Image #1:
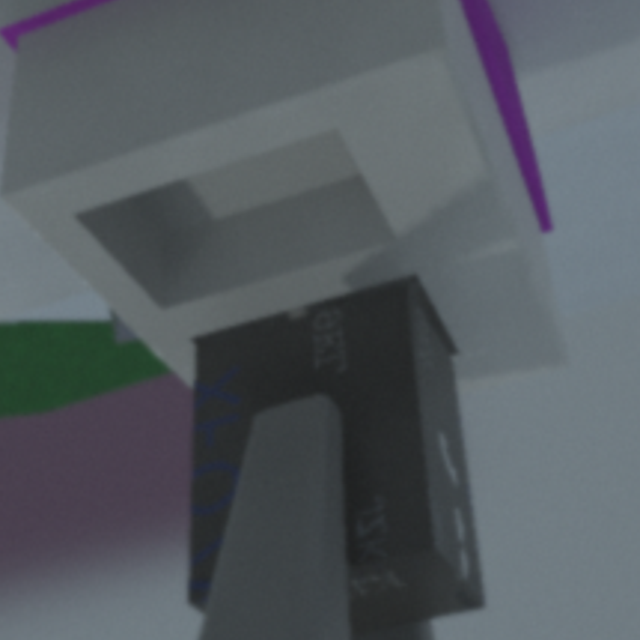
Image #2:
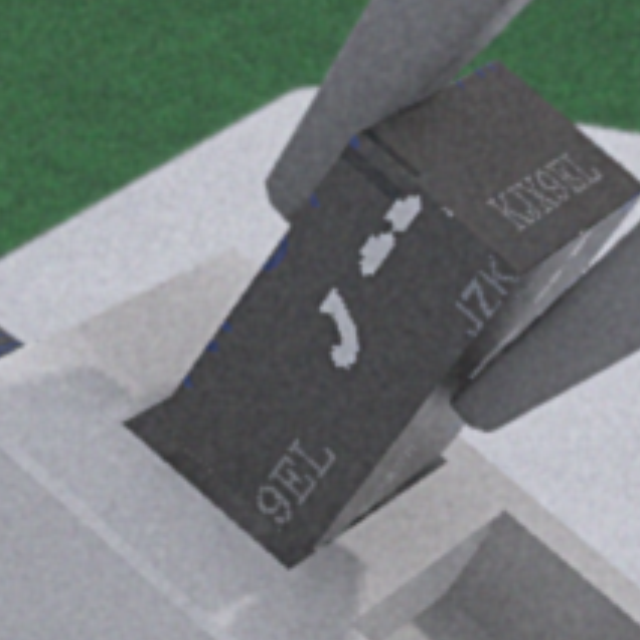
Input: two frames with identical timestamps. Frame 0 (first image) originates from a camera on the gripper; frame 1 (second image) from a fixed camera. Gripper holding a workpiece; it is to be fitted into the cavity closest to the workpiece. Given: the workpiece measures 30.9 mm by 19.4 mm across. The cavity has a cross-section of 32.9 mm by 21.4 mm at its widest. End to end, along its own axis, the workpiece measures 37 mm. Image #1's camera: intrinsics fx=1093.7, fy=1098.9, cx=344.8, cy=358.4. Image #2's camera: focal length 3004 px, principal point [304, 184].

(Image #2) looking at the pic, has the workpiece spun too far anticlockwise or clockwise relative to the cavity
anticlockwise
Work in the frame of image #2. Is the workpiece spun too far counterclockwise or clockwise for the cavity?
Counterclockwise
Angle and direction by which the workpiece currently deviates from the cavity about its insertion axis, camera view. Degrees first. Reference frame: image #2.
2° counterclockwise
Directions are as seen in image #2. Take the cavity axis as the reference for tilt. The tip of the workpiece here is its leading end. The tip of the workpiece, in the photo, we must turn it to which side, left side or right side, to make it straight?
right
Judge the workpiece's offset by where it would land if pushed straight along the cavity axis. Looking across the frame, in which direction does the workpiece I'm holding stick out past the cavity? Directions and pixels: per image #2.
To the right.
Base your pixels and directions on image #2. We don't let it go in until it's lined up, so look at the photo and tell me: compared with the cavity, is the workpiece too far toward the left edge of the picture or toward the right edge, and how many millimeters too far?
Toward the right edge, 0.8 mm
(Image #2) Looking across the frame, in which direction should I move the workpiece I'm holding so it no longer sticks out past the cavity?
To the left.
